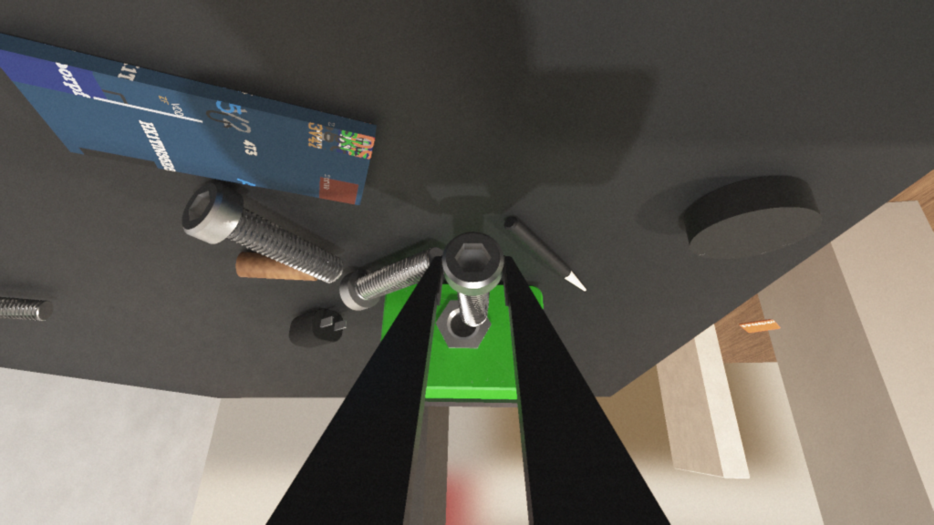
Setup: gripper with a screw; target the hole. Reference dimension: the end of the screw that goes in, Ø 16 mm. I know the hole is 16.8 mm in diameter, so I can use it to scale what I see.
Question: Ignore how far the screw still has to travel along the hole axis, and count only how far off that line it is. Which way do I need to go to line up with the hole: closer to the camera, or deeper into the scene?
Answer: Deeper into the scene.

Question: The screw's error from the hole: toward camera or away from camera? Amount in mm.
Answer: Toward camera, 1.4 mm.

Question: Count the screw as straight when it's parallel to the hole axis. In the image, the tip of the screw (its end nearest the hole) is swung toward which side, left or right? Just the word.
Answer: right

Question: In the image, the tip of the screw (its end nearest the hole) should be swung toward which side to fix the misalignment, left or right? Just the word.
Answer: left

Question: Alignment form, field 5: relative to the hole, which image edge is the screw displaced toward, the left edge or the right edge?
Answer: Right edge
